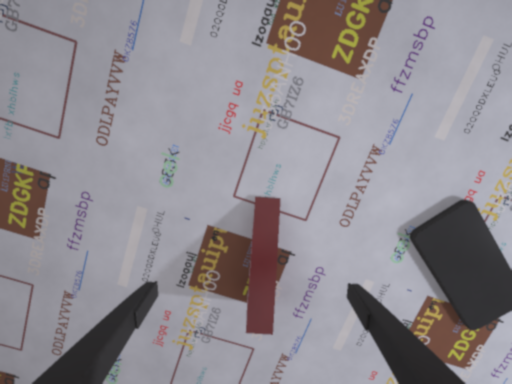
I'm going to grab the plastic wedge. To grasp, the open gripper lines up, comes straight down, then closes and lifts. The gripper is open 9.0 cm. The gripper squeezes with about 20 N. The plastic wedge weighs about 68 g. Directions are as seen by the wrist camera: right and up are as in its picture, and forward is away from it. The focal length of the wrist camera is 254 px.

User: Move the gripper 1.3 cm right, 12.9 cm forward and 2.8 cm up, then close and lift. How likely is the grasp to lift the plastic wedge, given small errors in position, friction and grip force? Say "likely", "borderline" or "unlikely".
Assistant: borderline

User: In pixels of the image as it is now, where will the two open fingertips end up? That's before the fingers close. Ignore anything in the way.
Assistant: (221, 210) and (313, 211)

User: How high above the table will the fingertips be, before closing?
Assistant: 0.7 cm

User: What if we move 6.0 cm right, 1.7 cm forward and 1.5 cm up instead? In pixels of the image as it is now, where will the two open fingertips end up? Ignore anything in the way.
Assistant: (280, 248) and (445, 250)

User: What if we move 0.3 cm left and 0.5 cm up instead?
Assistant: (151, 276) and (340, 278)
